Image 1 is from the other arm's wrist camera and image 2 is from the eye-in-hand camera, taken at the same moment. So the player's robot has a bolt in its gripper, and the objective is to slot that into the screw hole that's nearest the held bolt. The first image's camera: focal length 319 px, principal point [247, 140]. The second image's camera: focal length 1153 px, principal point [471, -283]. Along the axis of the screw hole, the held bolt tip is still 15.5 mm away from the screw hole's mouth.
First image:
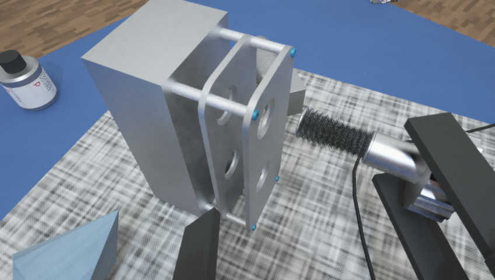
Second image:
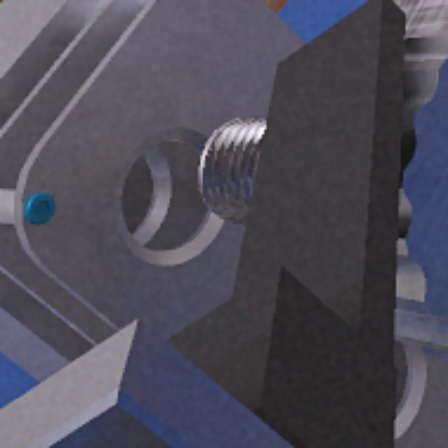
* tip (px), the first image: [300, 122]
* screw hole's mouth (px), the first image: [266, 118]
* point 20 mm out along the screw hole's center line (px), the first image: [306, 132]
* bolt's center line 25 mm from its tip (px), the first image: [352, 141]
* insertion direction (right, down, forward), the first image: [-0.90, -0.34, 0.27]
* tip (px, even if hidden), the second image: [240, 168]
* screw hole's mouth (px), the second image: [174, 195]
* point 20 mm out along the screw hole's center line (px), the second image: [237, 197]
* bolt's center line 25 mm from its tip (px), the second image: [328, 174]
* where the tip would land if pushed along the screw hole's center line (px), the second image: [192, 168]
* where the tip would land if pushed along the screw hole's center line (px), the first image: [270, 111]
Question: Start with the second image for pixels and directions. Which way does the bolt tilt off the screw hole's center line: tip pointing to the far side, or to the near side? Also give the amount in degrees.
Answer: 1° to the far side
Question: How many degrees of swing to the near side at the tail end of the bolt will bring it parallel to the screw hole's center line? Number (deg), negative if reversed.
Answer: -1
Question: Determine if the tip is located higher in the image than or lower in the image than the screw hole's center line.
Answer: higher
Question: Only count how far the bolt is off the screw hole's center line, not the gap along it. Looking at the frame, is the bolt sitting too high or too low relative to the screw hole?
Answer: Too high
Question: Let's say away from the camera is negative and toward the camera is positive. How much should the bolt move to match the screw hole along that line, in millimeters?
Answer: +2.8 mm
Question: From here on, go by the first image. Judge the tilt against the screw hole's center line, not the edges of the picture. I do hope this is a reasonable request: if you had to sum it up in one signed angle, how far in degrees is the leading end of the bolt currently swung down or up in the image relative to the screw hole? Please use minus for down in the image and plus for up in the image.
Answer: +2°
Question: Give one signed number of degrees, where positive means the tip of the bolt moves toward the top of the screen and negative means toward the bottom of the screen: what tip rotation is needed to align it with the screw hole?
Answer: -2
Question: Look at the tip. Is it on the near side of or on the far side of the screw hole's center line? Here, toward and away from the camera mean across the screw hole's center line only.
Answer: far side
